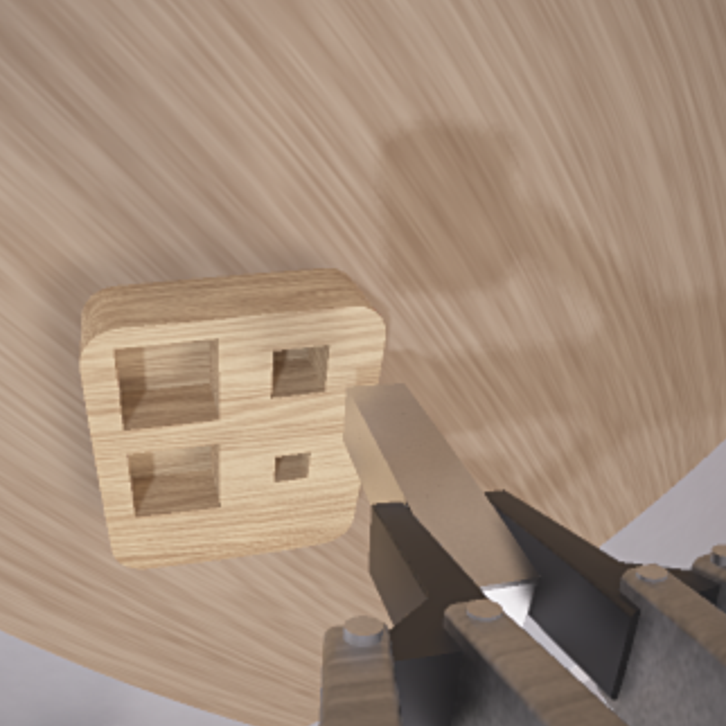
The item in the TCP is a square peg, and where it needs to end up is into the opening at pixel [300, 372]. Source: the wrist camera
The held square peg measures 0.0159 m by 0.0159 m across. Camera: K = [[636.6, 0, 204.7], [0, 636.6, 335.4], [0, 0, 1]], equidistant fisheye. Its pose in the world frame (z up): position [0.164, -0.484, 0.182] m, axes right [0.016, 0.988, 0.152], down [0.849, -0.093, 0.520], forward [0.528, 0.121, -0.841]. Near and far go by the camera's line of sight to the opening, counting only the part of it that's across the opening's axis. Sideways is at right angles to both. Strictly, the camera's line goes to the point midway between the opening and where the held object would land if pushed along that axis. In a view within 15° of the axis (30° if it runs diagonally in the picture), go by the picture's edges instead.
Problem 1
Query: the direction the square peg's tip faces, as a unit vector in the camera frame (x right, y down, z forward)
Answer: [-0.02, -0.34, 0.94]
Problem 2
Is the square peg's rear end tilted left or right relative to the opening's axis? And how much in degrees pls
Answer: left, 0.7°
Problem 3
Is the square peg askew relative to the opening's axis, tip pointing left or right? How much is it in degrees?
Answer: right, 0.7°
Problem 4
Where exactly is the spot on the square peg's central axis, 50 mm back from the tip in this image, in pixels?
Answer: [435, 522]
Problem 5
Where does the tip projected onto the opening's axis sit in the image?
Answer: [324, 423]
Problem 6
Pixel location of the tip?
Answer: [372, 411]
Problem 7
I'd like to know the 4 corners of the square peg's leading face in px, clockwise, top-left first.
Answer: [347, 387], [401, 384], [396, 433], [344, 437]
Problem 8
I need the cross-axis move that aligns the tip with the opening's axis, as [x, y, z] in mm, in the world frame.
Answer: [2.1, -13.4, 0.0]
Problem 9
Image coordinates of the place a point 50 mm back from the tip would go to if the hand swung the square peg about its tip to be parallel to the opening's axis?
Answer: [452, 554]
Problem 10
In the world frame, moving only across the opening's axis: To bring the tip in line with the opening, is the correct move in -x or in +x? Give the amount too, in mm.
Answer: +x, 2.1 mm
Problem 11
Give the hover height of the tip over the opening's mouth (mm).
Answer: 23.8 mm
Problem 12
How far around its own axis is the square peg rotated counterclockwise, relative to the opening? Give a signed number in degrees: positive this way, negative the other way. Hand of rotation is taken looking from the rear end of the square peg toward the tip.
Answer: -0.4
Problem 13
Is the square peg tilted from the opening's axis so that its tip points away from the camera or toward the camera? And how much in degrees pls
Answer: away, 14.1°
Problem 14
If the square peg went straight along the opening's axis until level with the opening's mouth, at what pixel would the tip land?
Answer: [344, 361]
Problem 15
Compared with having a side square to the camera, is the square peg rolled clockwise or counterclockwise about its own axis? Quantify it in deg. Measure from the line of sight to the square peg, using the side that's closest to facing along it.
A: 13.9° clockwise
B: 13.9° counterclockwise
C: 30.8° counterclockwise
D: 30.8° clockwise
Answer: D
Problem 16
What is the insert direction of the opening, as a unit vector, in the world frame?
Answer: [0.00, 0.00, -1.00]
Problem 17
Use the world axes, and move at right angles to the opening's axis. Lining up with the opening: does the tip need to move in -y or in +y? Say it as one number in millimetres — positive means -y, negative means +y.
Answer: 13.4
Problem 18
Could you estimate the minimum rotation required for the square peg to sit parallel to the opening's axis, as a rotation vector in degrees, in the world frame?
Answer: [-7, 12, 0]
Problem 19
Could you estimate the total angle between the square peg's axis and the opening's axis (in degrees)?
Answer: 14.1°
